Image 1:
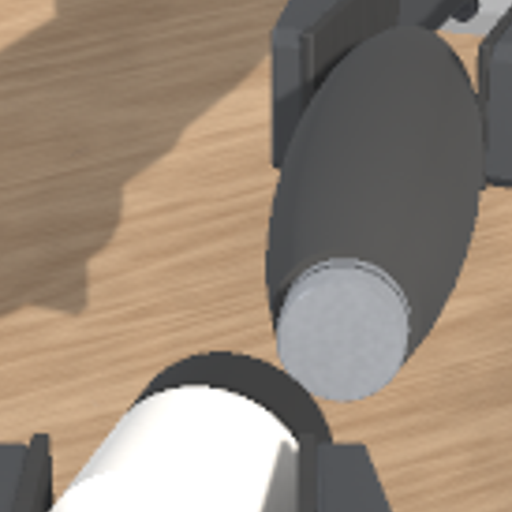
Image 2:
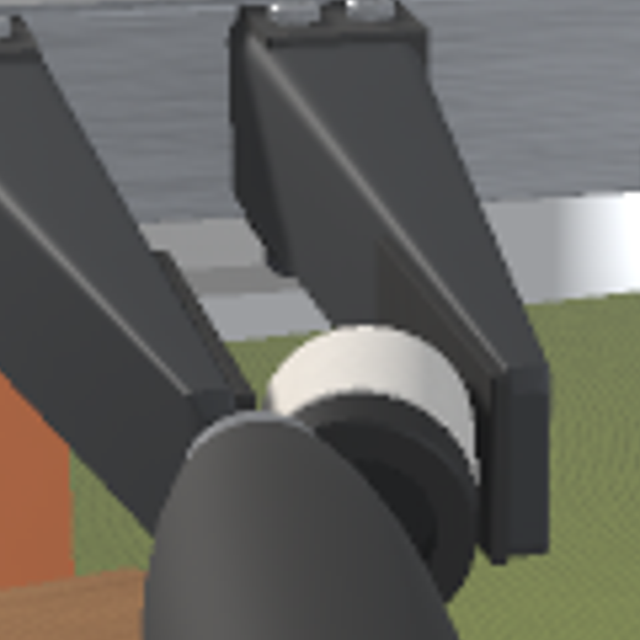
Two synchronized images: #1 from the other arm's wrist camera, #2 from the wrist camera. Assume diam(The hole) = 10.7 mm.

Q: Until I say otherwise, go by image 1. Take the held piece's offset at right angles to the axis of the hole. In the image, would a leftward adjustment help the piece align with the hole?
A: Yes

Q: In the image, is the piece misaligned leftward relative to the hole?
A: No

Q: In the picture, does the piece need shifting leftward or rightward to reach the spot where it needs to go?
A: It needs shifting leftward.

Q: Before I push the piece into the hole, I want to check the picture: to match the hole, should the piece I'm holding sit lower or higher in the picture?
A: lower

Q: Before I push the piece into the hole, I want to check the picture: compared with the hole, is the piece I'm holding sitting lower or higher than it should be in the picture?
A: higher

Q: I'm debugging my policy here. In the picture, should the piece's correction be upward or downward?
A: Downward

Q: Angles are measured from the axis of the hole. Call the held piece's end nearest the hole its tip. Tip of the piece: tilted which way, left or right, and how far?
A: 7° to the right
